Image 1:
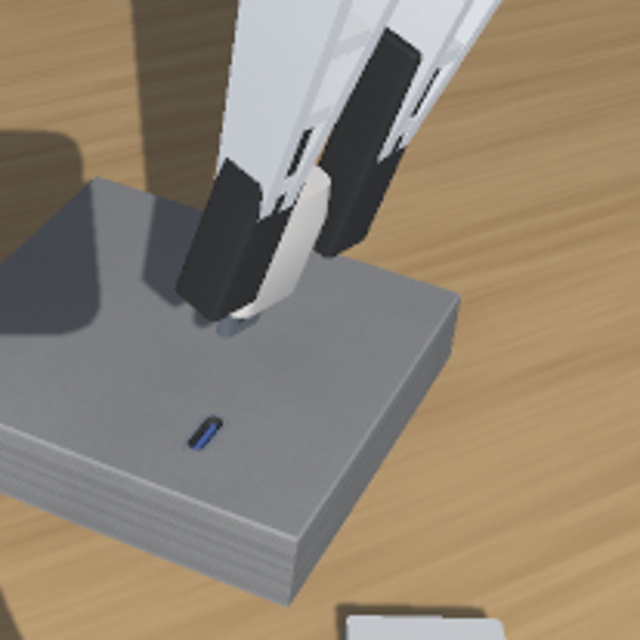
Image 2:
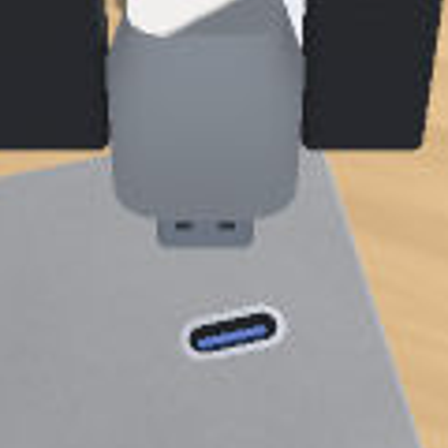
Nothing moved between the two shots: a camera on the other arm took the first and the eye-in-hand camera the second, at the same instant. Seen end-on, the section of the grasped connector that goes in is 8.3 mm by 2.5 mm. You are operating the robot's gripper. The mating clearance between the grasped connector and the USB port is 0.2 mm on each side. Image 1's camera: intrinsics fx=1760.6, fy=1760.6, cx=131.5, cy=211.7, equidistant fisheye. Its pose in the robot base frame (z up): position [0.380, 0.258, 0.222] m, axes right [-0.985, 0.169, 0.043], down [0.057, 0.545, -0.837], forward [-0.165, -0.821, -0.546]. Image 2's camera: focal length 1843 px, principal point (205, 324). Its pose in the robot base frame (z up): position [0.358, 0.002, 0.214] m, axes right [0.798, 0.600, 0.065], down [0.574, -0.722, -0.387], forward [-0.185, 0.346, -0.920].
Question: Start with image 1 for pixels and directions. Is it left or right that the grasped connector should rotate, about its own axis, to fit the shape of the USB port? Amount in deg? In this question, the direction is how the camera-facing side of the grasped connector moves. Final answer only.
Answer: Right, 16°
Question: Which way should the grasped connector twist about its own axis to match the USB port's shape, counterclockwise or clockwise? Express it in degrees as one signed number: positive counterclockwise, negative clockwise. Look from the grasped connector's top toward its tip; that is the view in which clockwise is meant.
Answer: 16
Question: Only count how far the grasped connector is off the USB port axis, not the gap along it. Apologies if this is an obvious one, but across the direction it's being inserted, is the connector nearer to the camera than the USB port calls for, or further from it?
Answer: further
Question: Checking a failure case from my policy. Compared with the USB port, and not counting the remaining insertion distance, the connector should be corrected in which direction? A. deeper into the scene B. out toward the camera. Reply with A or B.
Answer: B
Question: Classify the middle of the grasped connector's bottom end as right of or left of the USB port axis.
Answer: Right
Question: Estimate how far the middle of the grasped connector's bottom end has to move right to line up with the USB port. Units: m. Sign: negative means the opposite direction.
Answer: -0.0031
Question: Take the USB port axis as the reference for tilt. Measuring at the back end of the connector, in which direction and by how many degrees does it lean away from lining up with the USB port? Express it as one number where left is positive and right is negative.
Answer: -13°
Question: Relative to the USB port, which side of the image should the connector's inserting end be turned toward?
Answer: Right
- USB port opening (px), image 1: (205, 432)
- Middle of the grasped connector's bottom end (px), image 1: (236, 326)
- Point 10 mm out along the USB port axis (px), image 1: (210, 380)
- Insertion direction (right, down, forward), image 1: [-0.04, 0.84, 0.55]
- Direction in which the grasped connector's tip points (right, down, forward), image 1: [-0.25, 0.74, 0.62]
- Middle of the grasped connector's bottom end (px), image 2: (205, 239)
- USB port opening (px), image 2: (233, 333)
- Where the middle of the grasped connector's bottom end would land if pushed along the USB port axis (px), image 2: (192, 322)
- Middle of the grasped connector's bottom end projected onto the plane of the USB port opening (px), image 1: (227, 424)
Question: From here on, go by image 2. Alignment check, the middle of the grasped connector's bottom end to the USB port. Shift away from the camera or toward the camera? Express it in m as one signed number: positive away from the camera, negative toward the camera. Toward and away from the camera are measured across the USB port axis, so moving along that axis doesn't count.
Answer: -0.0003
